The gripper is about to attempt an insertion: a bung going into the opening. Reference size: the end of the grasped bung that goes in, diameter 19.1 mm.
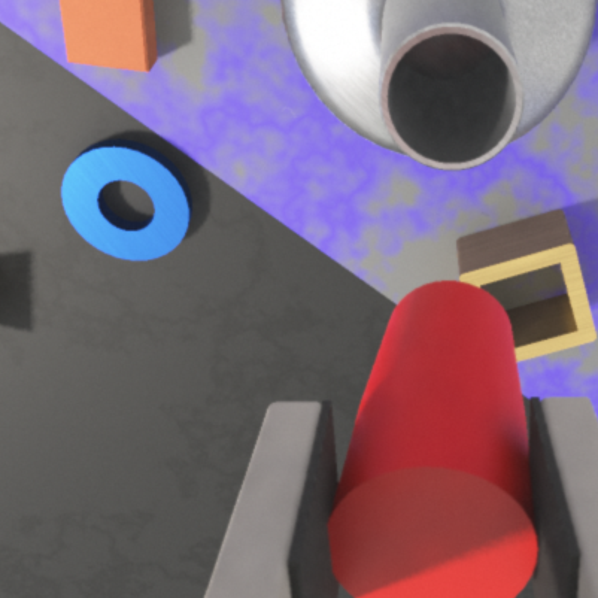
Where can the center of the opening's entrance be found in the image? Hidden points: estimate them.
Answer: (452, 101)
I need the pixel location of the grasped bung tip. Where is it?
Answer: (450, 336)
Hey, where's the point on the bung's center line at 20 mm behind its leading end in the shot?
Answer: (442, 422)
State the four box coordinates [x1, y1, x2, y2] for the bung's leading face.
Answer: [388, 280, 512, 389]
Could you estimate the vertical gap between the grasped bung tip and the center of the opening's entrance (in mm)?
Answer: 40.5
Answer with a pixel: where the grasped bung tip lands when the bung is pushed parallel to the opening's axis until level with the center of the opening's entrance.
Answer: (440, 205)
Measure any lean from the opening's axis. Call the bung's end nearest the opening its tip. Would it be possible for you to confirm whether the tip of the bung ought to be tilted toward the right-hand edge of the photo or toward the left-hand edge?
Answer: It ought to be tilted toward the left-hand edge.
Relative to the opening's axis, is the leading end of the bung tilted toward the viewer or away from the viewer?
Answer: away
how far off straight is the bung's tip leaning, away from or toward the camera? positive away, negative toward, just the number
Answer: +3.4°
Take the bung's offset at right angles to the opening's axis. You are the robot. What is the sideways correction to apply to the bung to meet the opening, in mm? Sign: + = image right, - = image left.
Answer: +3.3 mm
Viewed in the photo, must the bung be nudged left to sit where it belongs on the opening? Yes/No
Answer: No
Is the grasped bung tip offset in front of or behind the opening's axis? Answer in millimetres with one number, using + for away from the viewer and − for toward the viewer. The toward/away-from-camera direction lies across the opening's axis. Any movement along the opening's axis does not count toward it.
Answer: 16.8
